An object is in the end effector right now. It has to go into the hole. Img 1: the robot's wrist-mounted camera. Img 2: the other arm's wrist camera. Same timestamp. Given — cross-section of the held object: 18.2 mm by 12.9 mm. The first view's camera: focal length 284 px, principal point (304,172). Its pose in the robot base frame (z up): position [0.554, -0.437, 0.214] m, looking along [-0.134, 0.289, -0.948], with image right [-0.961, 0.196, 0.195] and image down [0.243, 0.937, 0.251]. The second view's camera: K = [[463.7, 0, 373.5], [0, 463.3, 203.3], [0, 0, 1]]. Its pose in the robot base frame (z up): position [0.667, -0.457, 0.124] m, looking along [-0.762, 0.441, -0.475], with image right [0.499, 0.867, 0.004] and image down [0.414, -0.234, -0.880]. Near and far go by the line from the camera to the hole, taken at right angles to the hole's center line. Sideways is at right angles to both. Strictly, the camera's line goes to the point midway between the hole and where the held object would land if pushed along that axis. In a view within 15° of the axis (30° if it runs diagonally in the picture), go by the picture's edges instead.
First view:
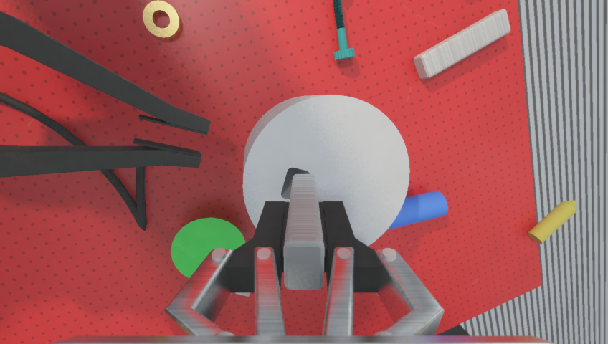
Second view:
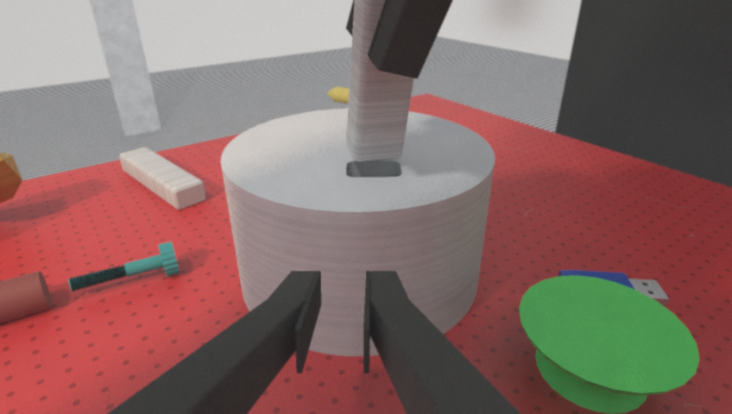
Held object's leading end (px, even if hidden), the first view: (304,188)
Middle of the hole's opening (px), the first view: (295,184)
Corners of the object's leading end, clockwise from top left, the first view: (294,175), (313,175), (313,201), (294,201)
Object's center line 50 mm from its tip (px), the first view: (304,230)
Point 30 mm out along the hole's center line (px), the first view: (305,202)
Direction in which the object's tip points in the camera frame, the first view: [0.00, -0.28, 0.96]
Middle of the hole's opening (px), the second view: (373,168)
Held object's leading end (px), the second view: (373,152)
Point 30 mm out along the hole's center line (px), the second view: (374,82)
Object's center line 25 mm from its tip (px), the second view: (380,85)
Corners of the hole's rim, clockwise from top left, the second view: (346,161), (399,160), (402,176), (345,177)
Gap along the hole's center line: 4 mm
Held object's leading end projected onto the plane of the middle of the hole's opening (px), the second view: (373,163)
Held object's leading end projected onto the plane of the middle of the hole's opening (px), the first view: (302,186)
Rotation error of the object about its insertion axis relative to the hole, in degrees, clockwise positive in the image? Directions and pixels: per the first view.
-16
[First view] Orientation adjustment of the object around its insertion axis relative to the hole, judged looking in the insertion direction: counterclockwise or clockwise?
clockwise
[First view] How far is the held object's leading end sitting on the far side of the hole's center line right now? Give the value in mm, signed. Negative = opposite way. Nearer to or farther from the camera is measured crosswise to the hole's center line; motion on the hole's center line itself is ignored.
3
